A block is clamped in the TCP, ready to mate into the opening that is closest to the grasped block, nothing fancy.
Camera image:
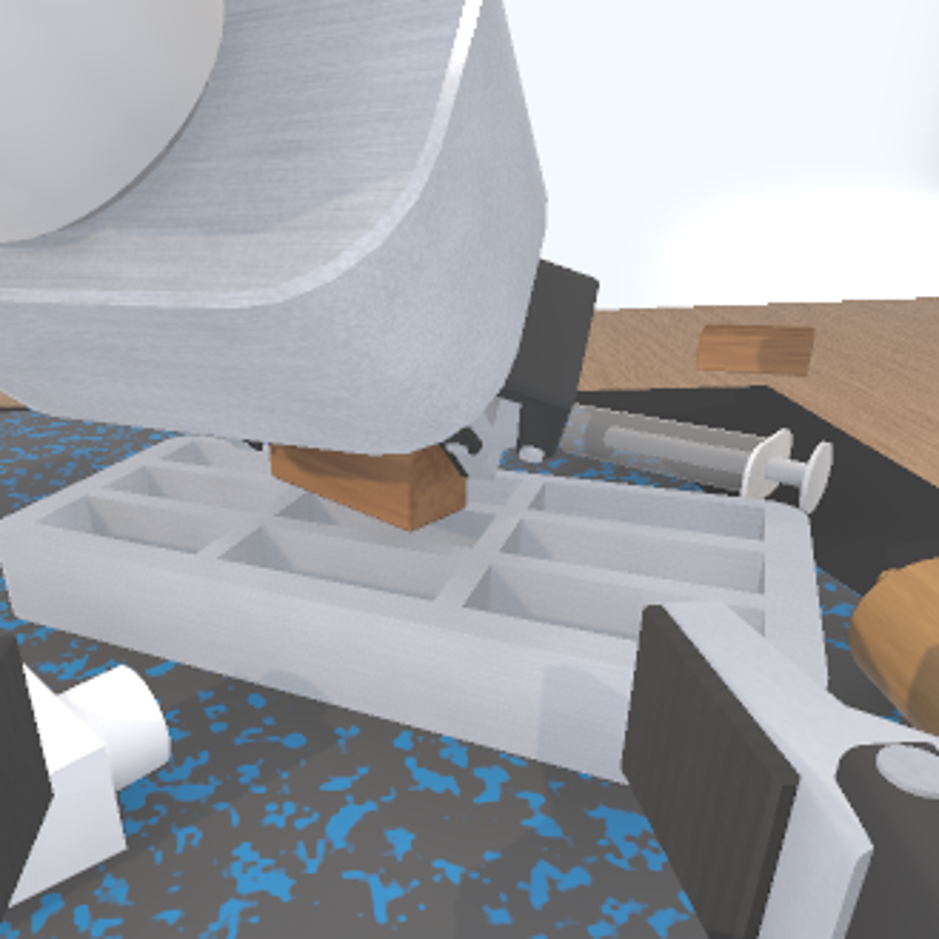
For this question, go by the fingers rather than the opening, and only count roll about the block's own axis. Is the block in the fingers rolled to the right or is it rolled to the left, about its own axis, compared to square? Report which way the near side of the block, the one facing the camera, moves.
left
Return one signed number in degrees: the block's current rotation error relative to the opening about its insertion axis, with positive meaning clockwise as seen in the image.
23
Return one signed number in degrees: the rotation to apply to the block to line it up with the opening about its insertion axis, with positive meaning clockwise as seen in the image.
-23
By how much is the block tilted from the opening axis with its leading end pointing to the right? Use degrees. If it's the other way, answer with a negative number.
0
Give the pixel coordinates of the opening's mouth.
[383, 515]
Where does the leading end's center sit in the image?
[362, 493]
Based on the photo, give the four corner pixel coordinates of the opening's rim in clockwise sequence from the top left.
[273, 516], [310, 488], [497, 514], [472, 548]
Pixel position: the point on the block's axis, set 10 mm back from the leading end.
[361, 457]
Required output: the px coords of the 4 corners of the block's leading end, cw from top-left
[276, 478], [325, 462], [461, 510], [410, 532]
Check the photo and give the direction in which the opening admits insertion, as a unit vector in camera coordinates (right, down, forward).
[0.05, 0.92, 0.40]
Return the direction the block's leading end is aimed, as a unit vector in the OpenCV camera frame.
[0.06, 0.92, 0.39]
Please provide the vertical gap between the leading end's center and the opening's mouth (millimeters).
6.9 mm
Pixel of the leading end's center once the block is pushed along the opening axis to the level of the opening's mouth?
[363, 517]
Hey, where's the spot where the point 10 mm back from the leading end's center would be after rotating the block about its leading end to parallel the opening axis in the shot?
[361, 457]
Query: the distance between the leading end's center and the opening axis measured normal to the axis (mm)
5.3 mm
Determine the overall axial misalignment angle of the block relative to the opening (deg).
0°
